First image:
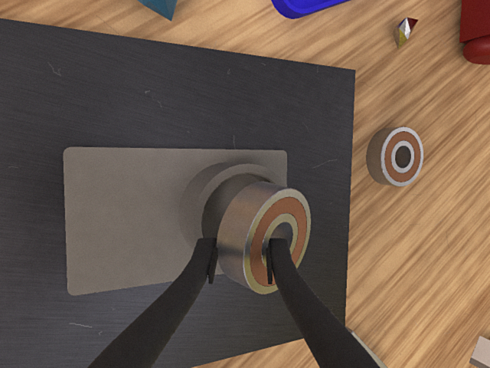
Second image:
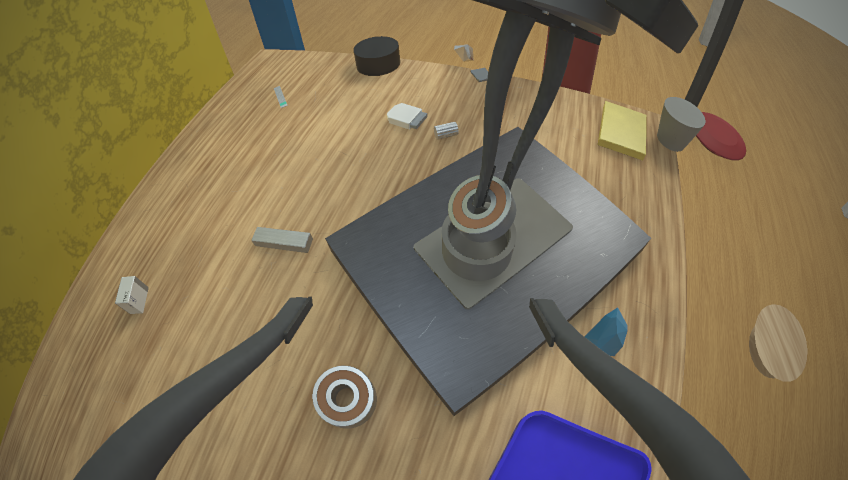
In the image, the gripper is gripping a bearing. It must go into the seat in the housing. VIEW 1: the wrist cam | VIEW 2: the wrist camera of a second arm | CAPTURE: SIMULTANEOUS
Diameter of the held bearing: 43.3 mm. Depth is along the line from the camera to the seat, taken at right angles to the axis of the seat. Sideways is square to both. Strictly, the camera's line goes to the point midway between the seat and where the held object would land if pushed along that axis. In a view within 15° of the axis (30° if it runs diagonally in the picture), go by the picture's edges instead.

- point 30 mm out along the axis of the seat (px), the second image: (482, 205)
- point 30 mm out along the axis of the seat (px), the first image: (280, 233)
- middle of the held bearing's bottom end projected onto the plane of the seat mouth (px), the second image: (483, 227)
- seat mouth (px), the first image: (247, 220)
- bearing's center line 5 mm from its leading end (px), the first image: (263, 234)
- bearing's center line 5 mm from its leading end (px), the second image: (483, 209)
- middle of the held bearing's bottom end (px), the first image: (254, 231)
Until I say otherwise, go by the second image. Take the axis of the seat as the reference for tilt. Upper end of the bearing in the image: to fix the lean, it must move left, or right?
right
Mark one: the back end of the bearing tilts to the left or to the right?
left
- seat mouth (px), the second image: (479, 232)
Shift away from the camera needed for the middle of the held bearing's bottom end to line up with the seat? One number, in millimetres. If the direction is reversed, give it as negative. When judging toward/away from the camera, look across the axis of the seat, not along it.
-5
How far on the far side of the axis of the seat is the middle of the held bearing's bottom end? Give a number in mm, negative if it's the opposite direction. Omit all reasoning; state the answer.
5
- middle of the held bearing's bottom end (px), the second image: (485, 212)
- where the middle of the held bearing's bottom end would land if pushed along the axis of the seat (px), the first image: (237, 223)
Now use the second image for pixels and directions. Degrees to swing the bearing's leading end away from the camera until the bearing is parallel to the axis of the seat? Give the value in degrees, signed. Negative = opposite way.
-11.2
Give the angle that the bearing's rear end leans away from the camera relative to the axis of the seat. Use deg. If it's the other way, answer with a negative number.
-11.2
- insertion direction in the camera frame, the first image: [-0.43, -0.09, 0.90]
